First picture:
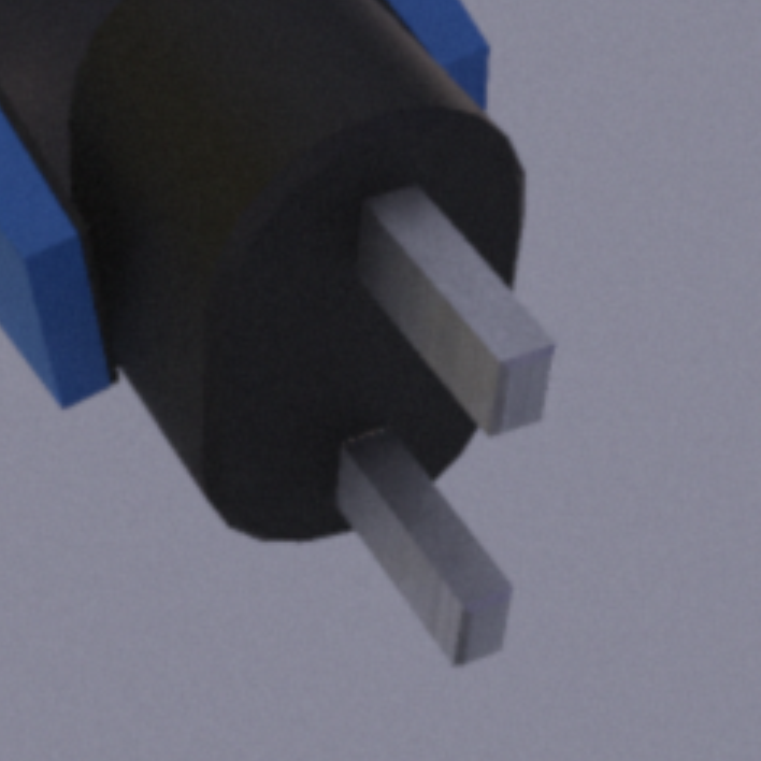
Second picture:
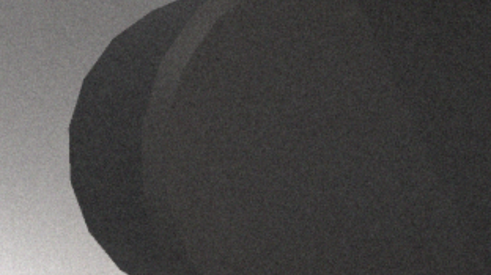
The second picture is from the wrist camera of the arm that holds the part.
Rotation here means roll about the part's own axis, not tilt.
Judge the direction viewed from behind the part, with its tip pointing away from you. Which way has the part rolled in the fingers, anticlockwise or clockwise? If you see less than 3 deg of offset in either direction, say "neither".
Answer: Anticlockwise

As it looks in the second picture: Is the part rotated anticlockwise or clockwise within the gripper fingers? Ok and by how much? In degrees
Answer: 11.5 deg anticlockwise
